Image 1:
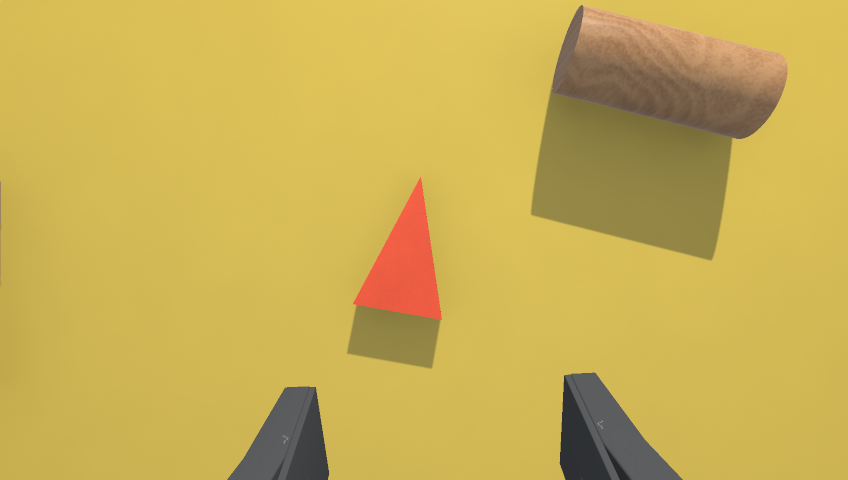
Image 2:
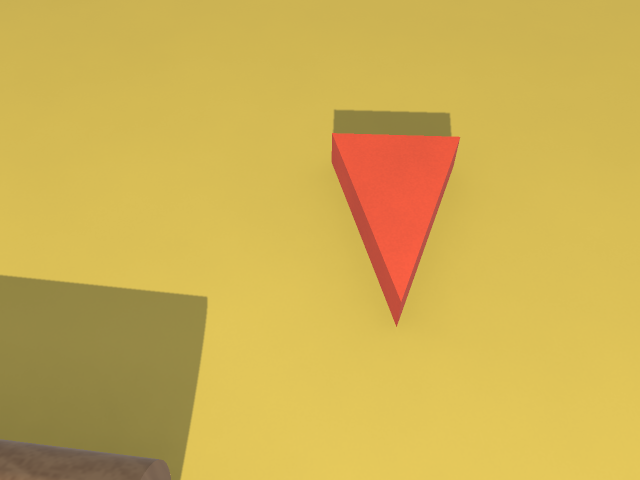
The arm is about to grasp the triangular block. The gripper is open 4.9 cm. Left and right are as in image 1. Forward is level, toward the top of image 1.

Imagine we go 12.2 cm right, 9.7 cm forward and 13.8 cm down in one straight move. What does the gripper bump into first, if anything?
The rod
